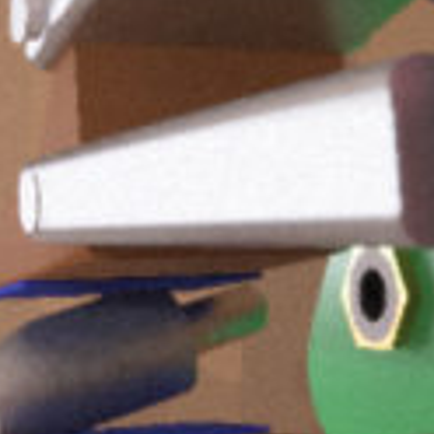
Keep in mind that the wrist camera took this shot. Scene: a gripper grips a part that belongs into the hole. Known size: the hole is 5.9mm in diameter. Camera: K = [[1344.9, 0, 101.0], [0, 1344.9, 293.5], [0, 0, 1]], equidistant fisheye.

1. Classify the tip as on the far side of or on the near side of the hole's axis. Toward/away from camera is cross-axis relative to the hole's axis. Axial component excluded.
Far side
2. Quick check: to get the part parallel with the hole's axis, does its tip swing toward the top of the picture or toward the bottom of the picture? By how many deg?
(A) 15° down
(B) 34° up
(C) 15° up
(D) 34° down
A
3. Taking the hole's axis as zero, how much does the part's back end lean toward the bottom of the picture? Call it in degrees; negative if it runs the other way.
15
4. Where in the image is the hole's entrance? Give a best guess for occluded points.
(372, 295)
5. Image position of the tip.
(258, 305)
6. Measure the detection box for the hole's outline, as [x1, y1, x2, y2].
[358, 267, 387, 322]
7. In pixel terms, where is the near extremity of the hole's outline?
(387, 294)
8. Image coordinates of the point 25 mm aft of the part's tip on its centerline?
(44, 380)
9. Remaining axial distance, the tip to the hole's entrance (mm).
11.7 mm
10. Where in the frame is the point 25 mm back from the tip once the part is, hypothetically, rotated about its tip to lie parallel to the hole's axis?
(31, 315)
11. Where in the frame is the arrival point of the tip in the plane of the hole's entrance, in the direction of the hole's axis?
(353, 301)
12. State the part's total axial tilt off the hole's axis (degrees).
15°
